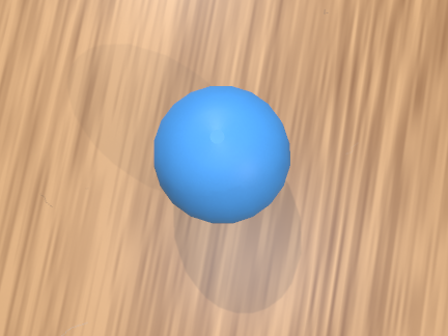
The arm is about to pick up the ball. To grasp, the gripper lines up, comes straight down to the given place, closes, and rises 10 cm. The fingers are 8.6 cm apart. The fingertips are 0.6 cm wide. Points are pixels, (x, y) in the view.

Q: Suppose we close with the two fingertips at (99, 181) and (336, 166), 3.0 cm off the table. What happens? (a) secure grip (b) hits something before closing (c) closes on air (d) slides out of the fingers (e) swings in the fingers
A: a
